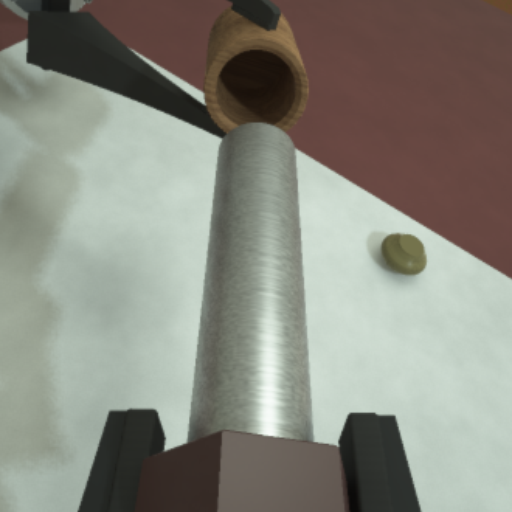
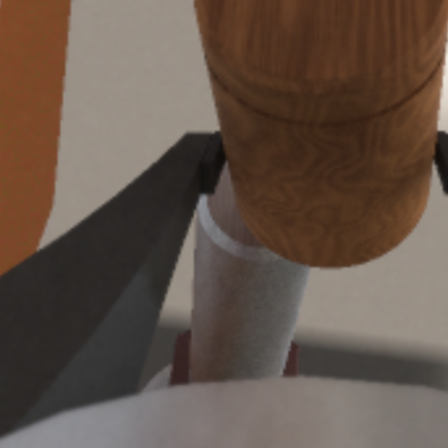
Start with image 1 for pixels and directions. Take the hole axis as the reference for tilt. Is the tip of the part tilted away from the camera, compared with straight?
No
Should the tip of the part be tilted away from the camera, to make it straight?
Yes
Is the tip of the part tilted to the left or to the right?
The tip is tilted to the right.
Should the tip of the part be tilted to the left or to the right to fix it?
The tip should be tilted to the left.
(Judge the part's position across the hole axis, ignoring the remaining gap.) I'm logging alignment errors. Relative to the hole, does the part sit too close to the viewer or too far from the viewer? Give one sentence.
It sits too far from the viewer.
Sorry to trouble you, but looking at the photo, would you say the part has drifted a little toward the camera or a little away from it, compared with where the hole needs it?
away
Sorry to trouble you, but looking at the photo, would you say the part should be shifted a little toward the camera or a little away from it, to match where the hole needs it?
toward
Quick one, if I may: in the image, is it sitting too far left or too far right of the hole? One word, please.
left
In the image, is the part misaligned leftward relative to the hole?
Yes
